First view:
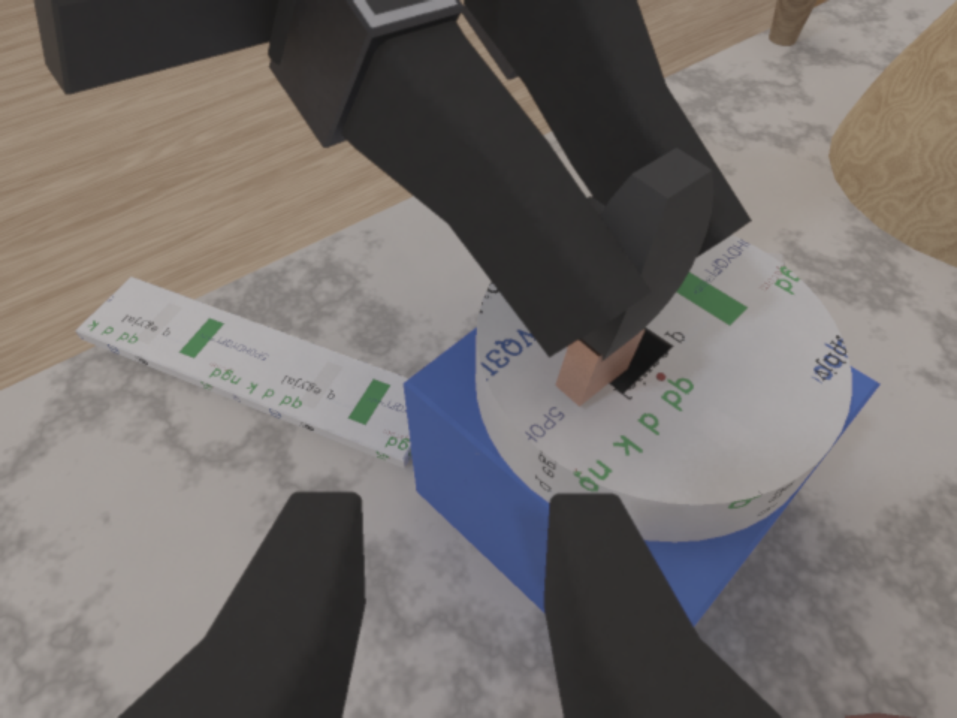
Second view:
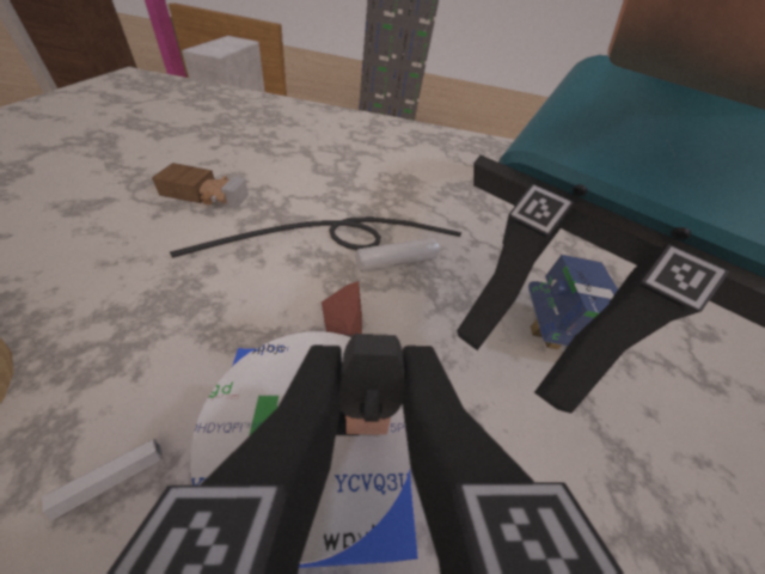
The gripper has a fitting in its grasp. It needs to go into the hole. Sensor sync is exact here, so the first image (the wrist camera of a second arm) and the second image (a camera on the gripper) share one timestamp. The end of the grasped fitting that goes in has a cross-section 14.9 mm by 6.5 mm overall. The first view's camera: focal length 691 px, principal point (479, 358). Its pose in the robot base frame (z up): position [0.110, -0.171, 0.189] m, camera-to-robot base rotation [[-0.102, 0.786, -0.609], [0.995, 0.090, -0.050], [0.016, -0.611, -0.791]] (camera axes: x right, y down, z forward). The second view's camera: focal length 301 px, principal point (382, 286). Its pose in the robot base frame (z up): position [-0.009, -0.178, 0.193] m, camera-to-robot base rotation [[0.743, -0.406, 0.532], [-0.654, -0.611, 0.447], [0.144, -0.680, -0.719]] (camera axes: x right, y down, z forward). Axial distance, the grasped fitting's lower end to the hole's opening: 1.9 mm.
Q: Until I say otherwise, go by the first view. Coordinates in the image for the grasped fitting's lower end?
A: (591, 378)
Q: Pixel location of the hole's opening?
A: (631, 356)
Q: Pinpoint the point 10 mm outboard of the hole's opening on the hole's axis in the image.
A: (640, 326)
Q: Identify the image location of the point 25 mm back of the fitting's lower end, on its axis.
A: (624, 294)
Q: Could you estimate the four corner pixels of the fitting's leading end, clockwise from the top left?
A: (556, 386), (601, 352), (624, 370), (579, 406)
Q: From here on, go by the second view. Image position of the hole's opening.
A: (335, 422)
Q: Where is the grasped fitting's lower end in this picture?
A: (367, 425)
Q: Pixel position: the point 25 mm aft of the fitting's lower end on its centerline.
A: (370, 393)
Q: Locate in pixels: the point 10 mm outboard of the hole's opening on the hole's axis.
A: (336, 412)
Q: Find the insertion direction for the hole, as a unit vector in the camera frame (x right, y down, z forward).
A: [-0.14, 0.68, 0.72]
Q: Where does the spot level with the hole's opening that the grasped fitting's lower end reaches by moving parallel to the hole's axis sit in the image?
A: (366, 427)
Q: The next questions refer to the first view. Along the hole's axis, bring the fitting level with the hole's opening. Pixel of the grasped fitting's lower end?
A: (589, 384)
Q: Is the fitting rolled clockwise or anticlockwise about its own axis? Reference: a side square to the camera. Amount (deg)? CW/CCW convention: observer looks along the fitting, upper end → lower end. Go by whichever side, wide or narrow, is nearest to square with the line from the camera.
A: 24.4° clockwise
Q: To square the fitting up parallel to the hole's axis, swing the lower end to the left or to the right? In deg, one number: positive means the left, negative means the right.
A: -4.9
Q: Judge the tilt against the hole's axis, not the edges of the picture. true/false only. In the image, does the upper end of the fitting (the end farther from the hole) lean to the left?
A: false
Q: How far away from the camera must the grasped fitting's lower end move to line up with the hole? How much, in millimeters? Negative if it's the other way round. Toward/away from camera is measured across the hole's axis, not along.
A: 9.8
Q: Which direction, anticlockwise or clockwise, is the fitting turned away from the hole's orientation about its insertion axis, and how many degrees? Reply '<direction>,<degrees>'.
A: clockwise,2.5
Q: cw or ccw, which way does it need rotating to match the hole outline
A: ccw
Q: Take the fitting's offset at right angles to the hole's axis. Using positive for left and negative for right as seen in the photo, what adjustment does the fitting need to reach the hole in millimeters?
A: -6.7 mm
